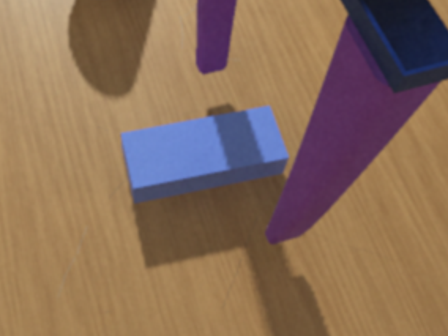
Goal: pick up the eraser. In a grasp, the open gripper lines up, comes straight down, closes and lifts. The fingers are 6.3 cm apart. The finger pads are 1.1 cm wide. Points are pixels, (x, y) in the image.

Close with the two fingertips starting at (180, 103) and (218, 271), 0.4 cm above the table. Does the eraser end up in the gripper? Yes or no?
Yes
